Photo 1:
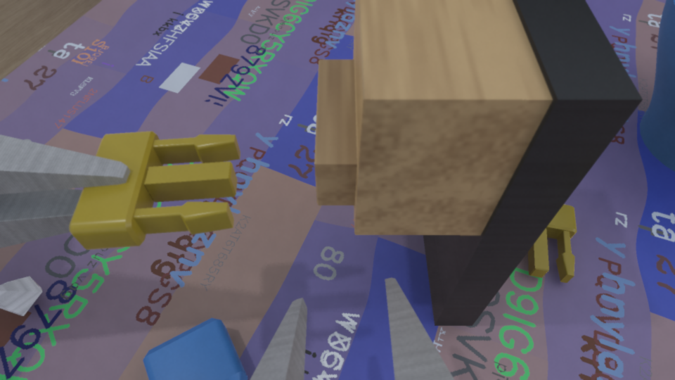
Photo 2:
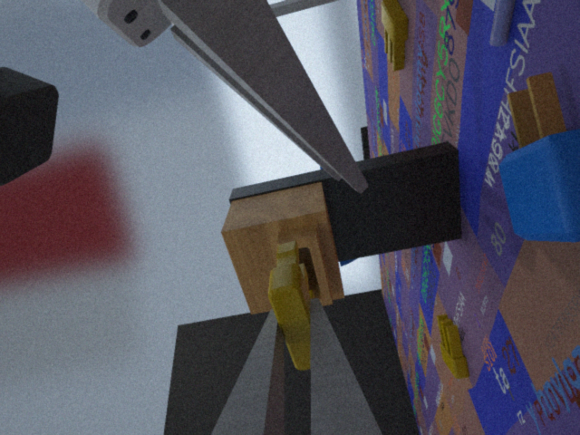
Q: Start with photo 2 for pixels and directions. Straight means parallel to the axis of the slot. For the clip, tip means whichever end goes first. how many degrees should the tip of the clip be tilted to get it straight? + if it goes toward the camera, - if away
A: +4.2°
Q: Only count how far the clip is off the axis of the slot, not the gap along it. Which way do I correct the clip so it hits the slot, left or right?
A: right
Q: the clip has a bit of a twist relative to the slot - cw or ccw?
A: ccw
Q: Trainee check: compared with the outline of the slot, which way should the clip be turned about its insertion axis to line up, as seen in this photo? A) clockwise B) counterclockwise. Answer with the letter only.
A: A
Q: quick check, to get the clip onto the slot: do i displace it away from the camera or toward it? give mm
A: away from the camera, 18.7 mm
